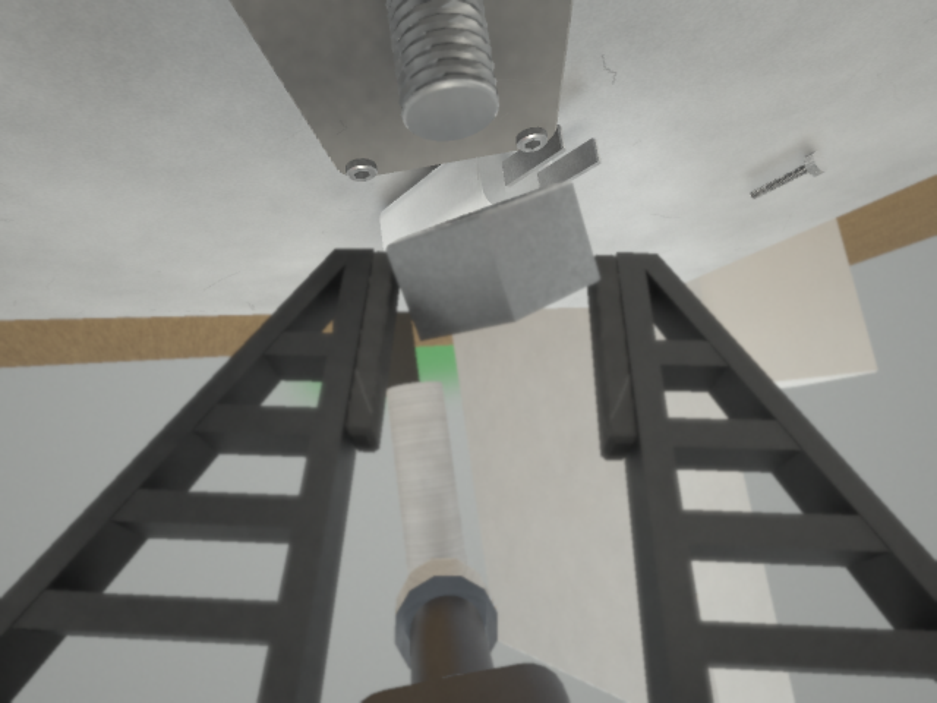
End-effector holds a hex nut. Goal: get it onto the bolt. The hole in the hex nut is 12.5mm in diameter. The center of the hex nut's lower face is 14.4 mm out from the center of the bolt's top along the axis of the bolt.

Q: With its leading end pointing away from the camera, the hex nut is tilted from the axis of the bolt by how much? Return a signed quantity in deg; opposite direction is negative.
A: -25
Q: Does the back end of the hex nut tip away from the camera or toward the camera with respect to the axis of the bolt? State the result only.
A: Away
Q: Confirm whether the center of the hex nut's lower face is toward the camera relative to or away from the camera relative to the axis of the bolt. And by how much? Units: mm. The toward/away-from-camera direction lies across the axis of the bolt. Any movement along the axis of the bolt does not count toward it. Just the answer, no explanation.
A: Toward, 4 mm
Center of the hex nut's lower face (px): [475, 212]
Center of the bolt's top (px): [451, 115]
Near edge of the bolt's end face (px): [446, 85]
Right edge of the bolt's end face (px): [499, 107]
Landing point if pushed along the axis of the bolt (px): [456, 91]
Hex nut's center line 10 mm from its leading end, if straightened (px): [489, 302]
